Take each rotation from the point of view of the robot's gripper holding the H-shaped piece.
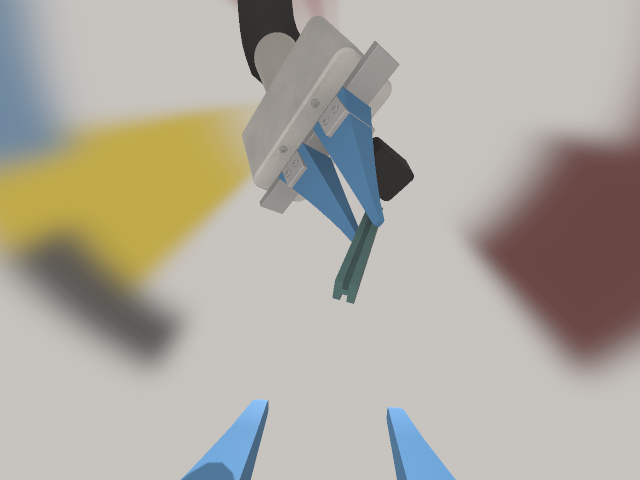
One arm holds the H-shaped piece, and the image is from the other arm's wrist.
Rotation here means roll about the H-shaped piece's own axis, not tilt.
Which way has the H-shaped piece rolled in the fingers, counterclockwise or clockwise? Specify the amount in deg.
clockwise, 31°

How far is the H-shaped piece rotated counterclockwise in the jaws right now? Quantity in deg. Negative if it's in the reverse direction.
-31

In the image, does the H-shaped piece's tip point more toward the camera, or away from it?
toward
